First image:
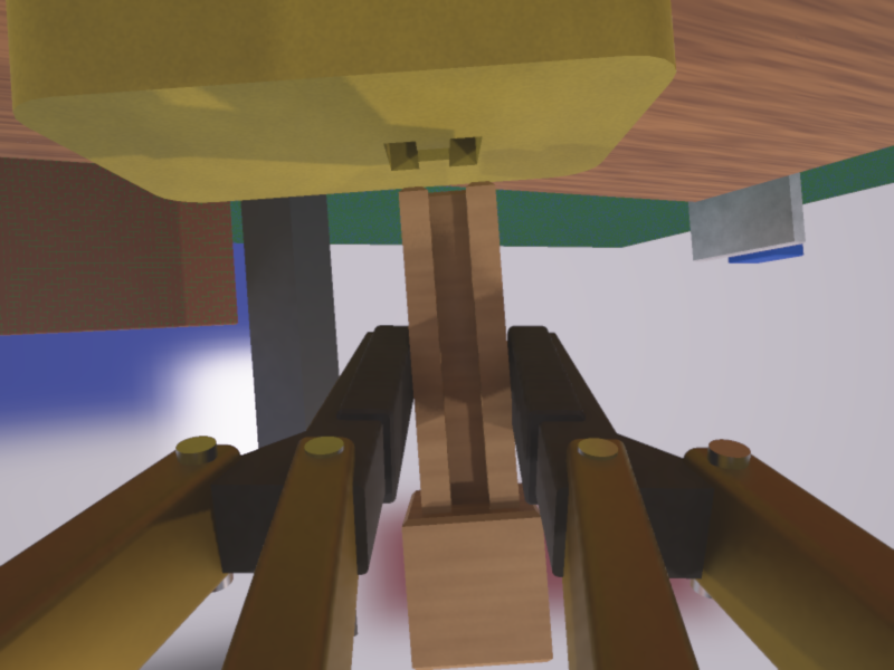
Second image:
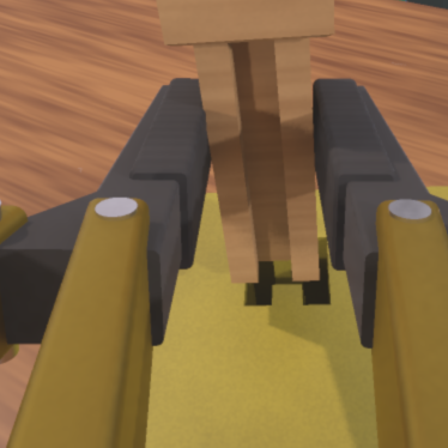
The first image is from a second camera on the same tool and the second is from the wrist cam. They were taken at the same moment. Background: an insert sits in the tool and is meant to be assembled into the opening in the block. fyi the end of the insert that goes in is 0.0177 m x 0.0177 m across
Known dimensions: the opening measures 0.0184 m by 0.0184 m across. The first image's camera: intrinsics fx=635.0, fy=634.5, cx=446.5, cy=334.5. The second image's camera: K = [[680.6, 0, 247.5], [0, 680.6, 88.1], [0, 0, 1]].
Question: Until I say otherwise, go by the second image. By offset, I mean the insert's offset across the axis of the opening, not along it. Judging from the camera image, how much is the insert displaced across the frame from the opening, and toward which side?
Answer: 2.2 mm toward the left

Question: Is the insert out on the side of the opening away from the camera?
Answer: No
